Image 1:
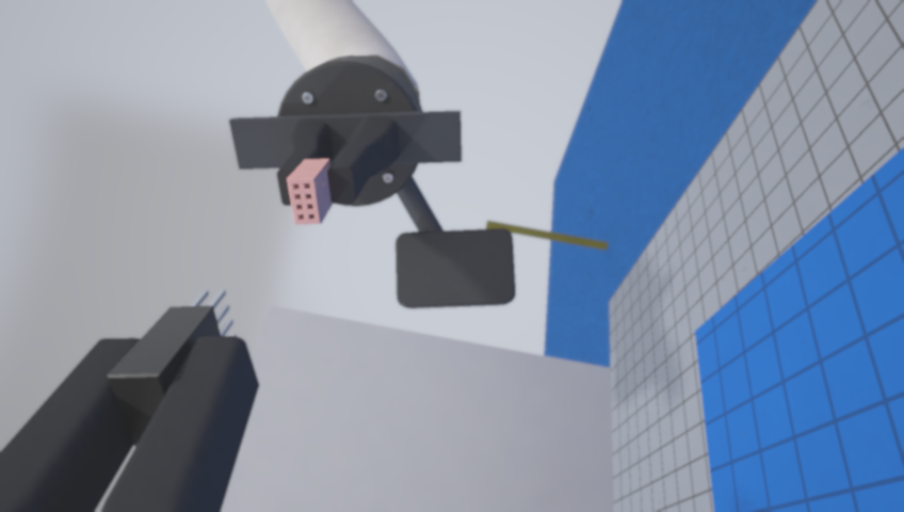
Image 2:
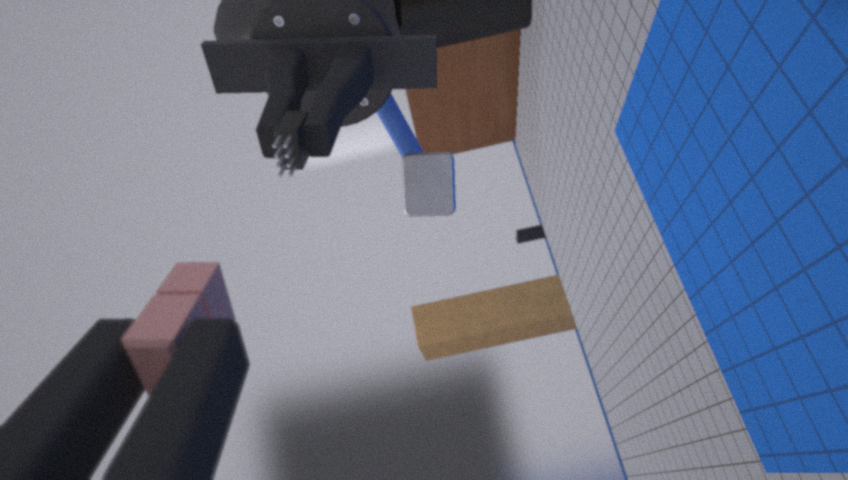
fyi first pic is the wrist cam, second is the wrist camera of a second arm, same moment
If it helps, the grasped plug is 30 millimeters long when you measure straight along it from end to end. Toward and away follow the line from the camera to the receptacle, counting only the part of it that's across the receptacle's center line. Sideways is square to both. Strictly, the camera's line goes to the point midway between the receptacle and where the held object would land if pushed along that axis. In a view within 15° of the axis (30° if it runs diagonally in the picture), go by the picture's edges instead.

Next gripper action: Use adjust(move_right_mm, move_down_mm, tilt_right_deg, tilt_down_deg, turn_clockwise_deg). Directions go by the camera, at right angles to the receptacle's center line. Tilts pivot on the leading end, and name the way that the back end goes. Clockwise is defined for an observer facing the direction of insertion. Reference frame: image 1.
adjust(0.3, 0.0, 0, 0, 0)
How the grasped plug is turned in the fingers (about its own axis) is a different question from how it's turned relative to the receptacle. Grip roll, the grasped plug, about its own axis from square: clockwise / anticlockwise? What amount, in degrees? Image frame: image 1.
anticlockwise, 1 degree
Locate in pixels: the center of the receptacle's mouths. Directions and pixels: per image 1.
(304, 202)
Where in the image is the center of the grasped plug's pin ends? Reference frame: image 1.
(220, 314)
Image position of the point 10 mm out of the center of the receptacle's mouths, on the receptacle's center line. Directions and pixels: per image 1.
(296, 213)
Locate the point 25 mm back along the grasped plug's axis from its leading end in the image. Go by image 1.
(160, 394)
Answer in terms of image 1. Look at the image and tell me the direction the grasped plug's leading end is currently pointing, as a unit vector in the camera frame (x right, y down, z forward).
[0.00, -0.43, 0.90]
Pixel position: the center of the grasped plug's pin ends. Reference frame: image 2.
(282, 161)
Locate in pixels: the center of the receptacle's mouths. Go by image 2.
(208, 290)
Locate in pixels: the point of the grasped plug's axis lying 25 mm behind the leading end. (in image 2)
(298, 134)
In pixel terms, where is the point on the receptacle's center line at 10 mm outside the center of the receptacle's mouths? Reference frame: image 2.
(223, 263)
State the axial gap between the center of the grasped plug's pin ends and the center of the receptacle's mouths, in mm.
68.8 mm
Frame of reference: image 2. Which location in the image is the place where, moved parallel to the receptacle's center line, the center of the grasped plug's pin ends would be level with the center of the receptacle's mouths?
(206, 290)
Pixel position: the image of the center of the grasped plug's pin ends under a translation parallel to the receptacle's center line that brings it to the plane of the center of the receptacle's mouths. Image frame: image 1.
(303, 201)
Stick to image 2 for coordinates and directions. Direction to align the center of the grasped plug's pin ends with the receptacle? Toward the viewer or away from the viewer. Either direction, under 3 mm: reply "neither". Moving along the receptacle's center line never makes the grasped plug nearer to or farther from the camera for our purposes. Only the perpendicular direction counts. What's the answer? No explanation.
neither
